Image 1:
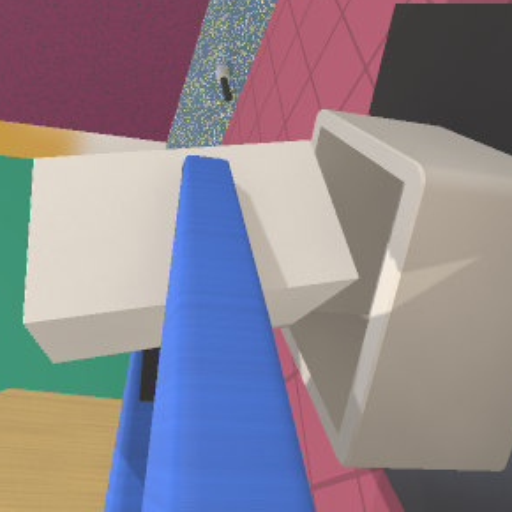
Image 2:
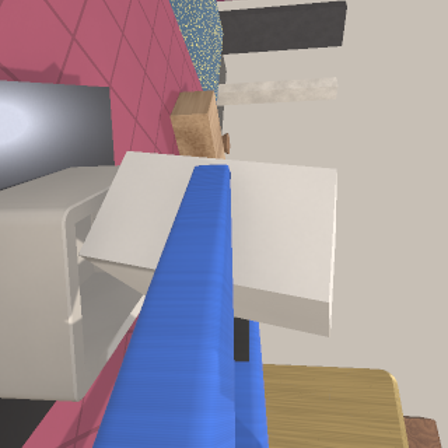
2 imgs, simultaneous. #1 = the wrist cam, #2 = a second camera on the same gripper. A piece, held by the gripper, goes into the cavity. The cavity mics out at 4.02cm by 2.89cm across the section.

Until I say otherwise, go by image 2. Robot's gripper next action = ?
Swing the piece's tail end 8° toward the top of the picture and 7° away from the viewer, pivoting on its leading end. Roll it 41° anticlockwise, as seen from its tail end. Move the piece 5.4 mm toward the bottom of the picture and 2.3 mm away from the viewer. Then push it straight in.
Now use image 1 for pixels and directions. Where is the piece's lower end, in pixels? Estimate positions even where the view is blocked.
[298, 240]
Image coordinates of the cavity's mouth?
[328, 259]
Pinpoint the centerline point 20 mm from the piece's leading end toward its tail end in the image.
[192, 252]
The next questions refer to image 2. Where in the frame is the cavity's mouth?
[126, 253]
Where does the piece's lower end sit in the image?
[138, 229]
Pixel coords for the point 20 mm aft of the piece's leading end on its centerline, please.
[217, 242]
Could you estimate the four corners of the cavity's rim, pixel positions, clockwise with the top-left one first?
[75, 223], [152, 176], [158, 272], [86, 377]
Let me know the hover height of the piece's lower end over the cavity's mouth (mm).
3.4
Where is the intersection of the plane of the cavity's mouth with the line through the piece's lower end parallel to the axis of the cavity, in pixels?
[125, 230]
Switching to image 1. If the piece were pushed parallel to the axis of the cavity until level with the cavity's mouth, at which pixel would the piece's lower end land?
[315, 242]
